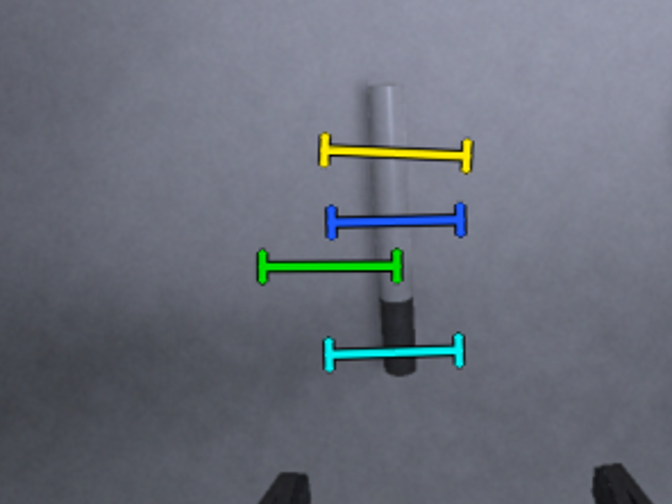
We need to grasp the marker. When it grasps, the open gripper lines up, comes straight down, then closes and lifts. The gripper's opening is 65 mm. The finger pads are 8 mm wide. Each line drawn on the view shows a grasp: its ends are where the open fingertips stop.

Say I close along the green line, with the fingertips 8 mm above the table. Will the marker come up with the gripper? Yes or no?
No
